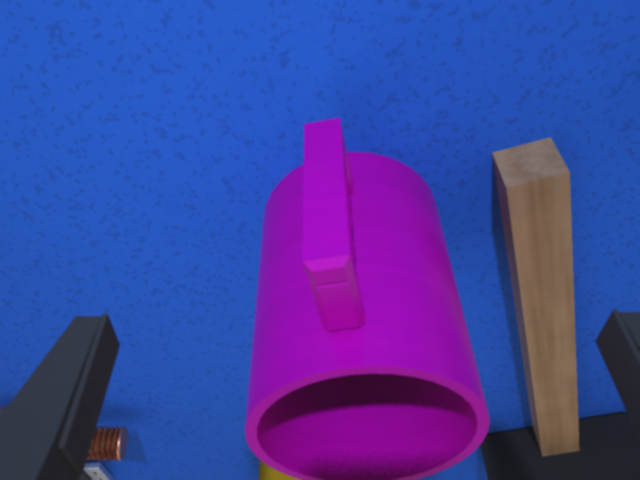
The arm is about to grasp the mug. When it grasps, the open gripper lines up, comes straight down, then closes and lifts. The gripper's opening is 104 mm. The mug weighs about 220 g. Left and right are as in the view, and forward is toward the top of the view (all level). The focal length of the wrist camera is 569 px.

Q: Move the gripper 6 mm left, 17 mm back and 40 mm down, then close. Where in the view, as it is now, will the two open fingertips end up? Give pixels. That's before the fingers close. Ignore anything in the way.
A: (141, 252) and (507, 250)

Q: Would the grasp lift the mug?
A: Yes.

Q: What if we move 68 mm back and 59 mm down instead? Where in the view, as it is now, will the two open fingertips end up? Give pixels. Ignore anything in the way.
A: (200, 314) and (480, 312)
